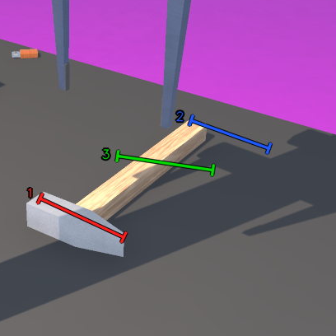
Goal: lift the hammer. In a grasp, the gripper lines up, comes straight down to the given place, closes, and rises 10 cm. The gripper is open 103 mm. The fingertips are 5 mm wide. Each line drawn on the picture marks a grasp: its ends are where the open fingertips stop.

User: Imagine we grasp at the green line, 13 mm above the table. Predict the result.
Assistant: It swings in the fingers, since they grip too far from its center of mass.
